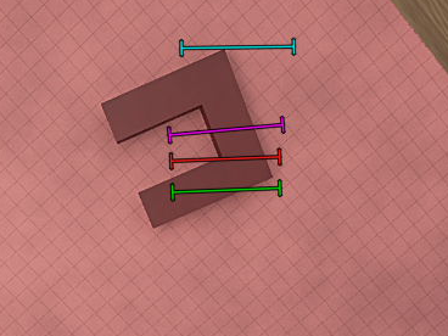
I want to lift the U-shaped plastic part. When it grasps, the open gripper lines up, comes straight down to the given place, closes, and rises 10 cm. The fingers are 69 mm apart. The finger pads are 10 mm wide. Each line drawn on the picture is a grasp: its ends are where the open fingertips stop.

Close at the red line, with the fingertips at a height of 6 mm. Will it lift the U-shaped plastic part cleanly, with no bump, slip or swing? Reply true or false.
true
